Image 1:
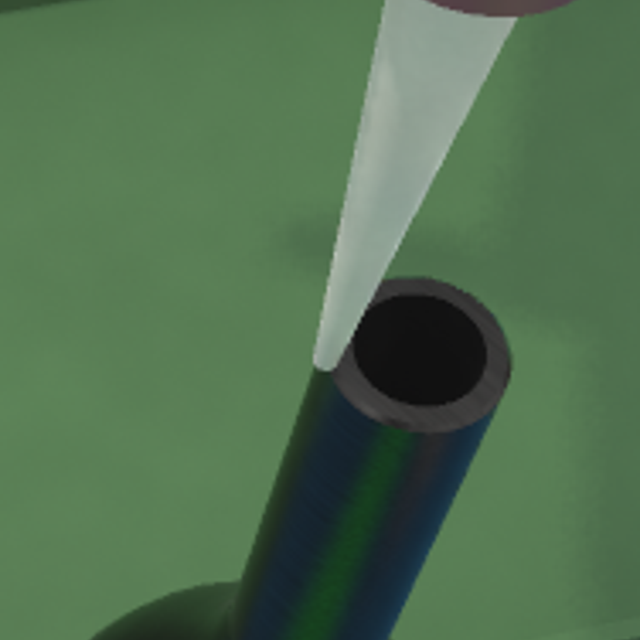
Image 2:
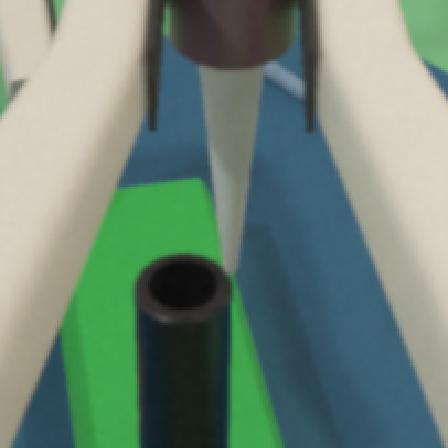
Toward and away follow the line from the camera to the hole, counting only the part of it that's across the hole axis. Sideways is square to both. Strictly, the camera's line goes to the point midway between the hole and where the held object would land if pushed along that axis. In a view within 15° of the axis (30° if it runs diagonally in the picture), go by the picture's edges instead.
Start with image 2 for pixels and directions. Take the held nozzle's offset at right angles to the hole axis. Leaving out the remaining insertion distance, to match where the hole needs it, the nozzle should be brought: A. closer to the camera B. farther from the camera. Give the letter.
A
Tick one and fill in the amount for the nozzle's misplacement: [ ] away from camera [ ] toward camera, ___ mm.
Away from camera, 2.7 mm
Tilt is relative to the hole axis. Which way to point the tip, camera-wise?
Toward the camera.
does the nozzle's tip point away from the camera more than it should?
yes
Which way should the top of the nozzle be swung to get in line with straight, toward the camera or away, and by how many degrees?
Away from the camera, 3°
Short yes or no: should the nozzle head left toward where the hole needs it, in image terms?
Yes
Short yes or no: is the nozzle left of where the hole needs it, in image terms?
No
